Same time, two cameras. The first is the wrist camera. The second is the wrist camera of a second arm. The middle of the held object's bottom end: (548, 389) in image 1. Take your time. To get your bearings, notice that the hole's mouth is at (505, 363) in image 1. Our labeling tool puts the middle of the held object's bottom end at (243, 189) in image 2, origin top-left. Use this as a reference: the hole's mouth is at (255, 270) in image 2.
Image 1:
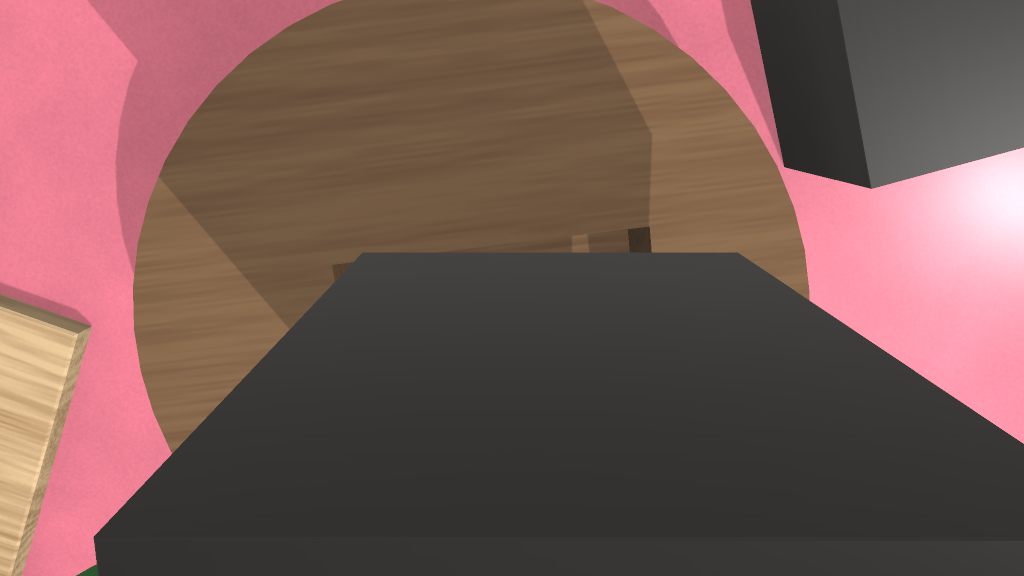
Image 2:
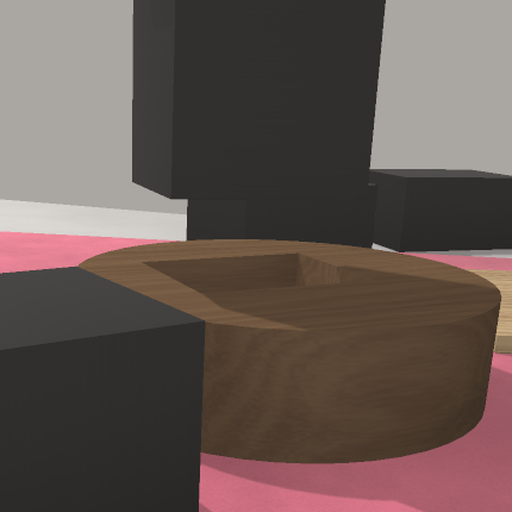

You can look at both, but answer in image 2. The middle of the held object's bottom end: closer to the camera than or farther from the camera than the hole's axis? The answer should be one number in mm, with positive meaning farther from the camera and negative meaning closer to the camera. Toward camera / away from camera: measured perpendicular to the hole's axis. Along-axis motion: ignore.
-6.6
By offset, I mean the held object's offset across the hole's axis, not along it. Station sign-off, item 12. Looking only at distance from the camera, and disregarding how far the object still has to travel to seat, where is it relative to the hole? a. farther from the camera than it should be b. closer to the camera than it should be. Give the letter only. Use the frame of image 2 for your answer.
b
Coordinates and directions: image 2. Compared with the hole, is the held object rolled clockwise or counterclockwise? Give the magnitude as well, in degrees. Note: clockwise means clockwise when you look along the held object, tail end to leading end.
7° clockwise
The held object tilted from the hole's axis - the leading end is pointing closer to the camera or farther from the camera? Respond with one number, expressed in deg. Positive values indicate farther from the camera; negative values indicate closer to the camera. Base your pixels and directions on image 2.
0
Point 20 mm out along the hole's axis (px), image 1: (504, 401)
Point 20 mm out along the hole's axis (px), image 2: (259, 207)
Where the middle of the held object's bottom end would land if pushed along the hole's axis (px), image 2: (239, 274)
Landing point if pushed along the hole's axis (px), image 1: (542, 342)
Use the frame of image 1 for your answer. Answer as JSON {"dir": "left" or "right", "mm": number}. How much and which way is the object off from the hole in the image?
{"dir": "right", "mm": 7.4}
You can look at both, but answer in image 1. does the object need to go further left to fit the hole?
yes
